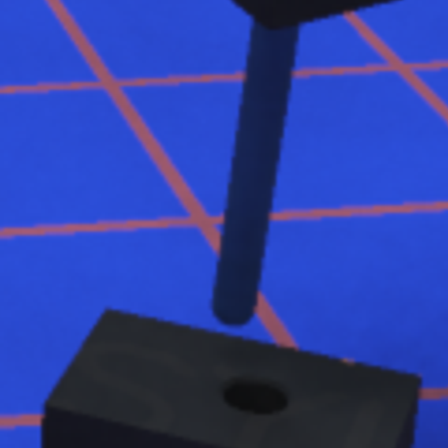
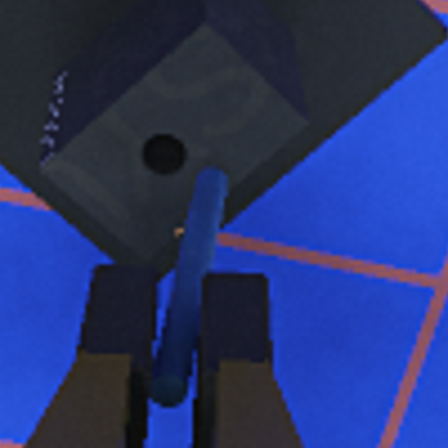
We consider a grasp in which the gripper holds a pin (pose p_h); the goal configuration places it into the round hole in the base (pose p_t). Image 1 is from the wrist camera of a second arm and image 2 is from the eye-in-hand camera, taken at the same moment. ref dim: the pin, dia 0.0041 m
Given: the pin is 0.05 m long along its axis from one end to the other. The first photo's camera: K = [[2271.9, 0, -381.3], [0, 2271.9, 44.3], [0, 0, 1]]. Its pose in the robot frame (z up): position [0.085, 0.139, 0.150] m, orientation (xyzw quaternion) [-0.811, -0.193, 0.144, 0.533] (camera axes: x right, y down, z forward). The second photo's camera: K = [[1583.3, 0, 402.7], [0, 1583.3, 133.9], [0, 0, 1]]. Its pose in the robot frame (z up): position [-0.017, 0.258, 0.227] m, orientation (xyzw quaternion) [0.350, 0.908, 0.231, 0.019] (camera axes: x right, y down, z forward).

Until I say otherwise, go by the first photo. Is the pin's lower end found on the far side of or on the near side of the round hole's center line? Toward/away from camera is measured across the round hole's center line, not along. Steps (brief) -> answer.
The first photo: tip at [231, 323], round hole at [255, 394]
The second photo: tip at [213, 176], round hole at [163, 155]
Let g be the gap along the axis, d the offset away from the first photo's camera, and s the offset to the right in the first photo
s ≈ -2.8 mm
In the first photo it looks 6.3 mm out along the axis: 0.86 g + 0.51 d = 6.3
In the second photo it looks 6.4 mm across the axis (right is positive): 0.83 d - 0.55 s = 6.4
Solving: g = 3.9 mm, d = 5.9 mm
=> far side

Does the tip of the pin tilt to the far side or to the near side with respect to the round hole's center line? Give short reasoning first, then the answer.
Tip at [231, 323]
30 mm back along its center line: [272, 44]
If it were straight, that would be at [257, 28]
The difference has a component of 13.1 px to the near side
At about 4.31 px/mm, that's 13.1 / 4.31 = 3.0 mm
Its rear end leans asin(3.0 / 30) = 6° that way, so its tip points to the far side
=> far side

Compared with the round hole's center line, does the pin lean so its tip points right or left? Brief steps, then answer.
Tip at [231, 323]
30 mm back along its center line: [272, 44]
If it were straight, that would be at [257, 28]
The difference has a component of 17.2 px right
At about 11.78 px/mm, that's 17.2 / 11.78 = 1.5 mm
Its rear end leans asin(1.5 / 30) = 3° that way, so its tip points left
=> left

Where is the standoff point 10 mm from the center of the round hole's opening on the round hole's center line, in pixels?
[264, 299]

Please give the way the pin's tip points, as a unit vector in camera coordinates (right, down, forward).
[0.01, 0.87, 0.49]

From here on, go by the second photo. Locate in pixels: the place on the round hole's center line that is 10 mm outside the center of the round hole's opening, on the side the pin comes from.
[163, 191]

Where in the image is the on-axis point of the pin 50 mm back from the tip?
[168, 390]

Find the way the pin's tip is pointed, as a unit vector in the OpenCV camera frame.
[-0.02, -0.41, 0.91]

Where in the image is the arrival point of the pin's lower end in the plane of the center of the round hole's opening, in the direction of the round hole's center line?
[212, 163]

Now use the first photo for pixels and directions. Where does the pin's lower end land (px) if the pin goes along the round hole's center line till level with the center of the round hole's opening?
[227, 358]

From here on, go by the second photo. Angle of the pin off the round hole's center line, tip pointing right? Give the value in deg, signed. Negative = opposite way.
6
